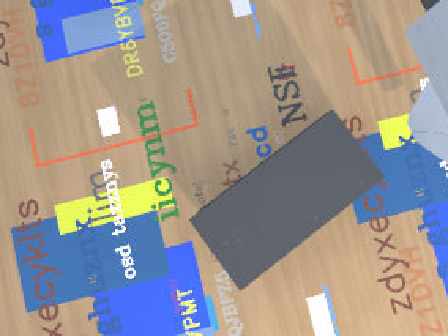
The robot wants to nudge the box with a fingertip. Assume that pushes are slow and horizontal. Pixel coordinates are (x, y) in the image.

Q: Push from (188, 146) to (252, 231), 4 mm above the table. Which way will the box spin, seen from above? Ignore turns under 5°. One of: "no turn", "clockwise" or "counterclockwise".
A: counterclockwise
